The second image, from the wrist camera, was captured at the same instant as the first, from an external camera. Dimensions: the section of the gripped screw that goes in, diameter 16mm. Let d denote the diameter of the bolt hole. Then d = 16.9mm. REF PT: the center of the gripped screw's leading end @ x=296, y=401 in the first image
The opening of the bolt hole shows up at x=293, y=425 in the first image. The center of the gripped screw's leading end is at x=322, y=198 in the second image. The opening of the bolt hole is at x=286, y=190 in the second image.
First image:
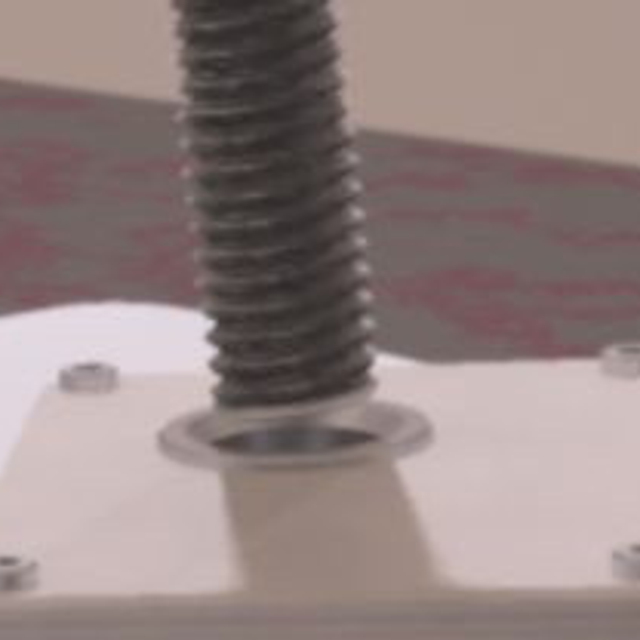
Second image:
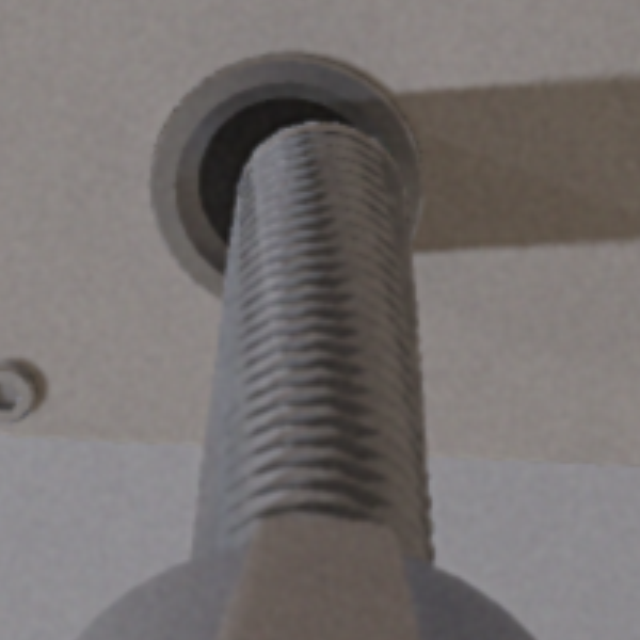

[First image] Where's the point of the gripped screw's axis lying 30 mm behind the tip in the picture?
x=261, y=81
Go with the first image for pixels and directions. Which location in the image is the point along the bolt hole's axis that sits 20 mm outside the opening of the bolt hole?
x=292, y=215
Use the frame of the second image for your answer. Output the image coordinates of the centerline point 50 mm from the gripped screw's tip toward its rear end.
x=314, y=496
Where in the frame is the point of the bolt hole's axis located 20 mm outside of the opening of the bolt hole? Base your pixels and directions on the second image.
x=282, y=264
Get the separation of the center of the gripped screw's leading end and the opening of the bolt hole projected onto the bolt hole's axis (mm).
3.1 mm
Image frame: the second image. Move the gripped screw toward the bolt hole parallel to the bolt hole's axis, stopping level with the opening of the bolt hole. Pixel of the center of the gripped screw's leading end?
x=322, y=187
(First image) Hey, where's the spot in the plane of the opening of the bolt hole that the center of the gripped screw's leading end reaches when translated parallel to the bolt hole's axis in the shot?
x=296, y=433
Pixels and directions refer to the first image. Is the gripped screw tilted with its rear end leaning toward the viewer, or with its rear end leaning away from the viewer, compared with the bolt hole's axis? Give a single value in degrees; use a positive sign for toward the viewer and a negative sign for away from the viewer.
0
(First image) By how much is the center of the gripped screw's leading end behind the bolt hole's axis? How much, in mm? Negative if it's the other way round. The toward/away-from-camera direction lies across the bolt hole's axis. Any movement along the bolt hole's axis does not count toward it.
-3.3
